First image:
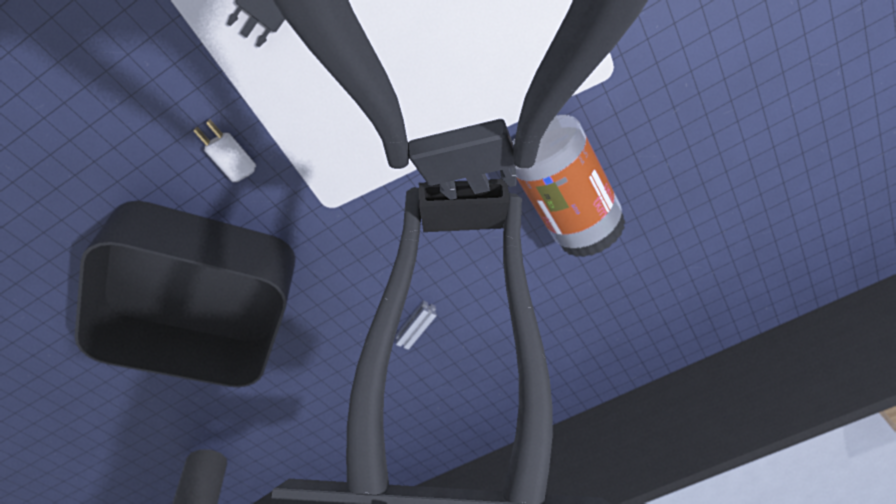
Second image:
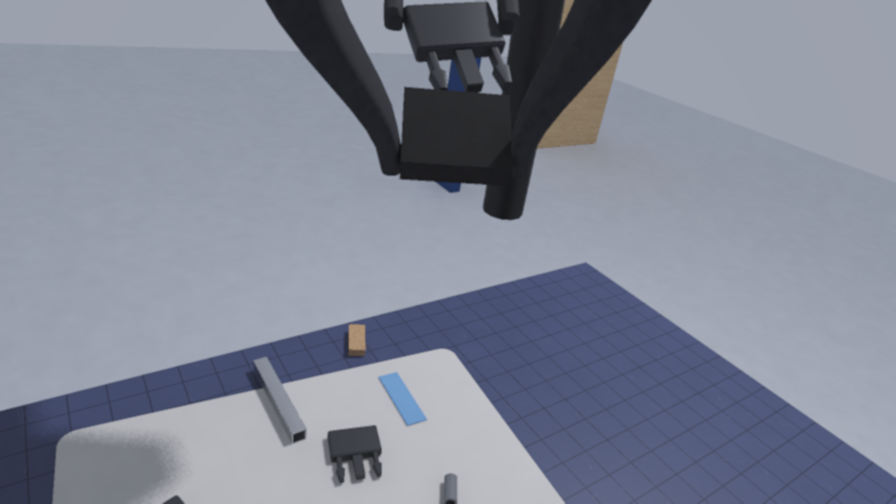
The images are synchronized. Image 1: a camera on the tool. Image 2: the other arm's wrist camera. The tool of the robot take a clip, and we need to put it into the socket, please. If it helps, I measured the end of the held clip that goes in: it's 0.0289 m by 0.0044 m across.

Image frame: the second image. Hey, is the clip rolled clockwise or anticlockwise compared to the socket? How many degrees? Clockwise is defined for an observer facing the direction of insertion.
3.3° anticlockwise

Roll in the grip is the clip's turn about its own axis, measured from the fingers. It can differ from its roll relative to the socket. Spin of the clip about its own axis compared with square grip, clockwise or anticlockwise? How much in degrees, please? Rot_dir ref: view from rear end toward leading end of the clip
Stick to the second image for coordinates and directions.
6.3° anticlockwise

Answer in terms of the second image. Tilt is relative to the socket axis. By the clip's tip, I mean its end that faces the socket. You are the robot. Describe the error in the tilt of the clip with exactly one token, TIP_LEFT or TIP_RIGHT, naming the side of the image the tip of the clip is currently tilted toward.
TIP_RIGHT

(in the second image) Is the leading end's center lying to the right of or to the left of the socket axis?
right

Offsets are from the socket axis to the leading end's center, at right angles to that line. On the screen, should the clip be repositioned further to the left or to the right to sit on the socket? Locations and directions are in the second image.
It should be repositioned further to the left.

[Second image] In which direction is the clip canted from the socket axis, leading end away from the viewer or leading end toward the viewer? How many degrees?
0.7° away
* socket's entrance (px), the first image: (463, 192)
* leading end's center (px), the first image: (481, 187)
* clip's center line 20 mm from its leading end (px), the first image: (469, 163)
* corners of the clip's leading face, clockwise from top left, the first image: (448, 189), (514, 175), (516, 185), (449, 200)
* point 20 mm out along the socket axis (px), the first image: (464, 169)
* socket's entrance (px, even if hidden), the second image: (455, 101)
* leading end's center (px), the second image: (475, 89)
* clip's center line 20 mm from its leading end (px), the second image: (459, 46)
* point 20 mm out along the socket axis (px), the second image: (455, 55)
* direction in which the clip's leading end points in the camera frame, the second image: [0.27, 0.87, -0.41]
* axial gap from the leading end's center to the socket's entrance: 5.2 mm
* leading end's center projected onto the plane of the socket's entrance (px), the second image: (475, 101)
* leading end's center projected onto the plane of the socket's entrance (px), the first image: (481, 193)
